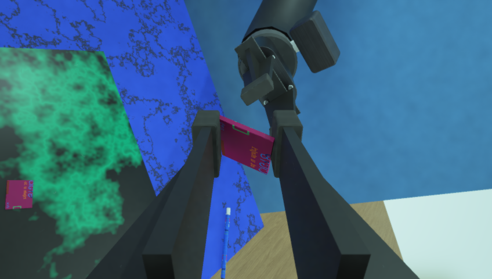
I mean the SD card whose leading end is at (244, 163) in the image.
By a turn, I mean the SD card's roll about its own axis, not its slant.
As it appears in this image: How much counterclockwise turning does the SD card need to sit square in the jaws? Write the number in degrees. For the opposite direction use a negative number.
26
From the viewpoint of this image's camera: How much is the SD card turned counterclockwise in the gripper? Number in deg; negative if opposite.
-26
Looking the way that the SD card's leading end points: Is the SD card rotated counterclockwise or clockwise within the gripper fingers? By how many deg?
Clockwise, 26°
